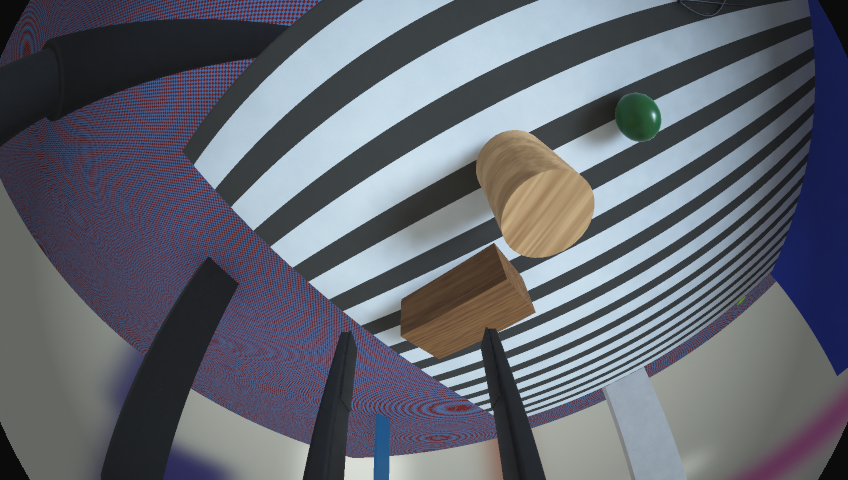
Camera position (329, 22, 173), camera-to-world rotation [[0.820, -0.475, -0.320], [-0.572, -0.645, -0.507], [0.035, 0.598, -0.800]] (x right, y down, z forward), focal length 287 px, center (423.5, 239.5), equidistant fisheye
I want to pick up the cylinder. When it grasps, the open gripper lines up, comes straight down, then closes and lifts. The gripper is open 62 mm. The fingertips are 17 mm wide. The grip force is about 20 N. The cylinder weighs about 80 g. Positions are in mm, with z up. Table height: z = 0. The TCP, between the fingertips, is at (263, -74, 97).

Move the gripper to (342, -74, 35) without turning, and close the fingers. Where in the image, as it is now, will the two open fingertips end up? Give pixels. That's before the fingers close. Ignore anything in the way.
(477, 192) and (574, 194)

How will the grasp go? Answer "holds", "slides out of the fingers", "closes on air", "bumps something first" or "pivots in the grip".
holds

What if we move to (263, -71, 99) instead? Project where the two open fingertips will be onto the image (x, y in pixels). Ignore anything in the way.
(349, 340) and (480, 337)

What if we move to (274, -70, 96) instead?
(366, 327) and (500, 323)

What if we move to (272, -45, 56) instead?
(340, 241) and (459, 238)

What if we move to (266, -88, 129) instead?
(375, 408) and (512, 400)

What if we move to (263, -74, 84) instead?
(357, 319) and (478, 316)

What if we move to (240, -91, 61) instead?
(355, 317) and (452, 315)

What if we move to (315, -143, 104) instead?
(513, 371) and (603, 355)

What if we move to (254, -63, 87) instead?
(330, 318) and (454, 318)
